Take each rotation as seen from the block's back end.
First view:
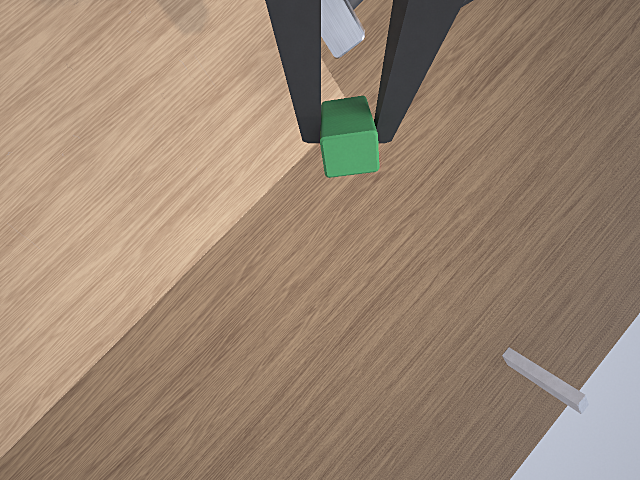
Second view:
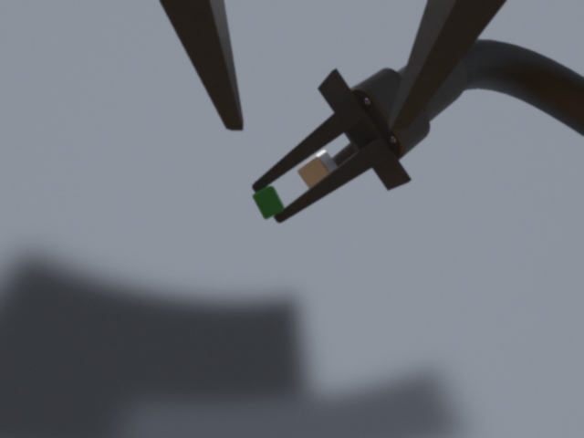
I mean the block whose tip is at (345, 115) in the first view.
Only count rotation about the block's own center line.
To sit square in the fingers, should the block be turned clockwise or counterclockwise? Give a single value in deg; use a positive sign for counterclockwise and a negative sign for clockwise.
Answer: -8

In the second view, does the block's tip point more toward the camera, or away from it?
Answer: Toward
